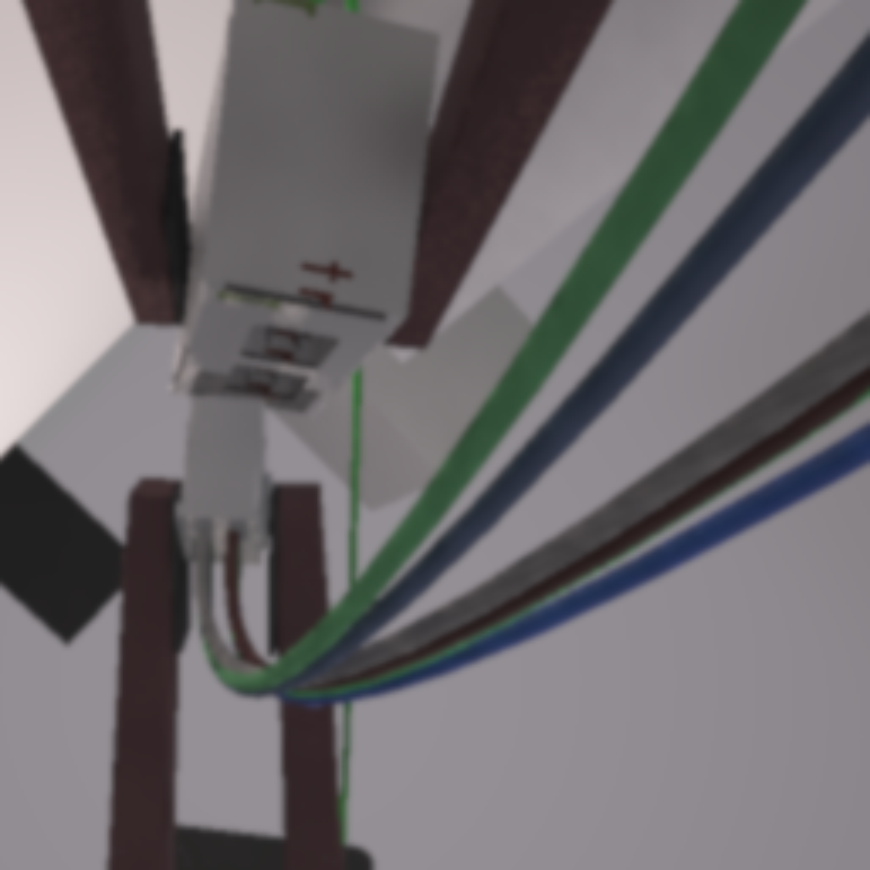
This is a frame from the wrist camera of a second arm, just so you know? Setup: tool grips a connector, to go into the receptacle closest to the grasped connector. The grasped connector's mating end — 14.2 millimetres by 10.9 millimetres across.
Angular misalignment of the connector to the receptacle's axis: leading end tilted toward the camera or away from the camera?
Away
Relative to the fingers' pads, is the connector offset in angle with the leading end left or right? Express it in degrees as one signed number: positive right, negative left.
+2
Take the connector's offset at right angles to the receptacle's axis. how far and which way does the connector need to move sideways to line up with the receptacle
4.6 mm right
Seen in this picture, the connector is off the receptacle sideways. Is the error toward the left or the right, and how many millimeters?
Toward the left, 4.6 mm
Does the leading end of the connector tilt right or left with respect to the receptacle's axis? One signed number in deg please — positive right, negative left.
-2
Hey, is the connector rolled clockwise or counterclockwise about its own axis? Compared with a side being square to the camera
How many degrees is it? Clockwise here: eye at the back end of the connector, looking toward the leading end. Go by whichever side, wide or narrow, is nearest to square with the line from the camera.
6 deg counterclockwise
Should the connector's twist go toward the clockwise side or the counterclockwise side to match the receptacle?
clockwise
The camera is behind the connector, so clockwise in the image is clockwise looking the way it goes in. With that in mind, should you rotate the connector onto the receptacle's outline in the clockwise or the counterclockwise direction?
Rotate it in the clockwise direction.
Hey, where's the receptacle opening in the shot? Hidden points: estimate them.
[265, 383]
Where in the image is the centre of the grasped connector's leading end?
[230, 421]
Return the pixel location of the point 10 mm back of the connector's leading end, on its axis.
[225, 481]
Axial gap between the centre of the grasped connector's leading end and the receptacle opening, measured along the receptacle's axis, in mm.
6.2 mm
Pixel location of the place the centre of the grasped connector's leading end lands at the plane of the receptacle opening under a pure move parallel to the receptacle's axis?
[235, 380]
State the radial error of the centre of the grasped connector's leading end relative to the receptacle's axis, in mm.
4.7
